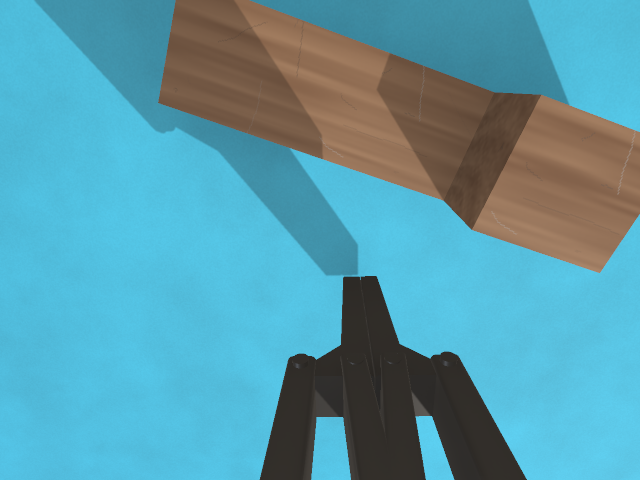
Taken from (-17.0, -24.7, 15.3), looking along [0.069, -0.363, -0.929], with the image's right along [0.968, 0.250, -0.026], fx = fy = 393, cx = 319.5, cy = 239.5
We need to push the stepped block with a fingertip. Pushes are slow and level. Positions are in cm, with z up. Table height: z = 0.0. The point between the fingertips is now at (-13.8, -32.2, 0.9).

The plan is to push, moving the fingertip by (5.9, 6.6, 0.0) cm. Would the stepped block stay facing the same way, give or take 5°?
No

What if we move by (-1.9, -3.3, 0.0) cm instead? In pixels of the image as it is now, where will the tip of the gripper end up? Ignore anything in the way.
(298, 344)

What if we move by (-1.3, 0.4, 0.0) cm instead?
(331, 276)

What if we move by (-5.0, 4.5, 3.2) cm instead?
(245, 172)
